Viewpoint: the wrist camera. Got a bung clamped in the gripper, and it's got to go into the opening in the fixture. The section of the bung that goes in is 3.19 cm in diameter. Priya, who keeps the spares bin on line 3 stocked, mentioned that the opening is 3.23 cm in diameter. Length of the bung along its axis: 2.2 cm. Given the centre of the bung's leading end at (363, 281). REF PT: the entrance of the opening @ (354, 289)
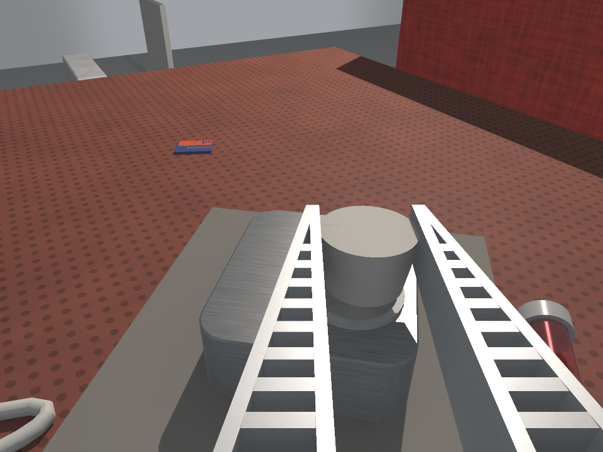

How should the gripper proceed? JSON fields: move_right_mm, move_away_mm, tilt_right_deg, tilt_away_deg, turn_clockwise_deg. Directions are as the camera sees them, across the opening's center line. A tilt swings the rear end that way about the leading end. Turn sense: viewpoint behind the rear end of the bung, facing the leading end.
{"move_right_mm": -2.8, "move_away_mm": 5.1, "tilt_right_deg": 0, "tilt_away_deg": -3, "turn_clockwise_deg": 0}
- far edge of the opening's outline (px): (357, 264)
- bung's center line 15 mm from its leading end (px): (366, 246)
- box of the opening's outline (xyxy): [312, 263, 397, 319]
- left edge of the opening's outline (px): (312, 285)
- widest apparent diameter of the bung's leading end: 79 px
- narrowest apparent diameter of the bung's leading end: 47 px
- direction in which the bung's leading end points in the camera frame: [-0.02, 0.86, 0.51]
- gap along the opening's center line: 8.7 mm
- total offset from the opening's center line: 5.8 mm
